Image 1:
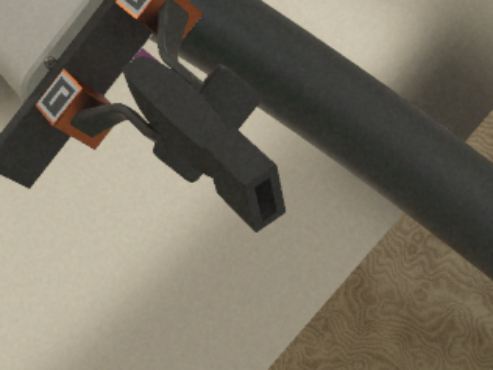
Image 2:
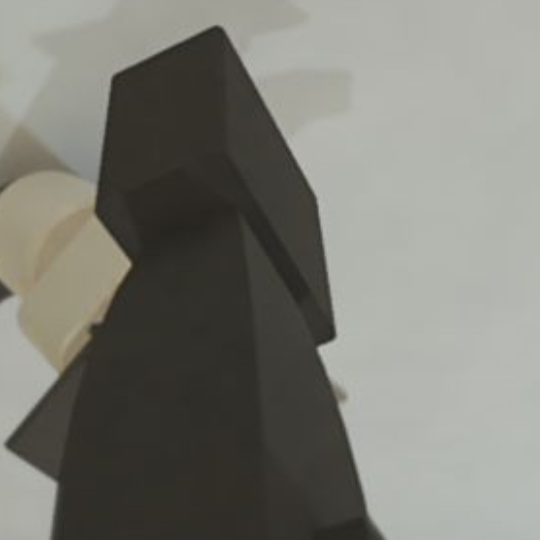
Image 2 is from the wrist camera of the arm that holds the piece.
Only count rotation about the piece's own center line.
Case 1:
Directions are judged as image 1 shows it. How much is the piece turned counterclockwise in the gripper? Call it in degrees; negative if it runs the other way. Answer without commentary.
-27
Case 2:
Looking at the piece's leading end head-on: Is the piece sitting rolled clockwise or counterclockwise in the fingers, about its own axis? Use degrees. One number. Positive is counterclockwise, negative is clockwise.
-27
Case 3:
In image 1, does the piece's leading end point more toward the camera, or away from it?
toward
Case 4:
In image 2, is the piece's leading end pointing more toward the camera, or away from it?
away
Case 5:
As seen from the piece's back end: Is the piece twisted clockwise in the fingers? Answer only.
no
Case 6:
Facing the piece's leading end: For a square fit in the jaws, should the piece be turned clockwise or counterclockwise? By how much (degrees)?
27° counterclockwise
